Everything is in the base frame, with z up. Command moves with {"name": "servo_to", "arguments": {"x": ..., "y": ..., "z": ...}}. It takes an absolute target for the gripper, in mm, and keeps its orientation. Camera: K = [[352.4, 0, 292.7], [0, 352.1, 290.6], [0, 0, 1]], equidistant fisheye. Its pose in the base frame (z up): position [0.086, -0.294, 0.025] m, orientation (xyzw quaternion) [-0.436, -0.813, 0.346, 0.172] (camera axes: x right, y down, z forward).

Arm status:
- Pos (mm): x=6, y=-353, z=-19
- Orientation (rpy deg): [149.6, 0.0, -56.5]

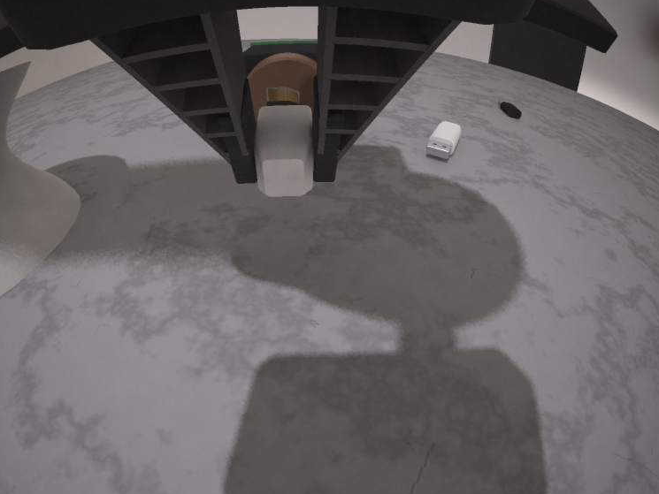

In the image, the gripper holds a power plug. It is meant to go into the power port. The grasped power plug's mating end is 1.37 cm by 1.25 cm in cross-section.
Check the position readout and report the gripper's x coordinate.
6 mm
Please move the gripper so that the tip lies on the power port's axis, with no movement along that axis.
{"name": "servo_to", "arguments": {"x": 7, "y": -355, "z": -23}}
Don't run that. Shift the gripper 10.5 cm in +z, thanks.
{"name": "servo_to", "arguments": {"x": 6, "y": -353, "z": 86}}
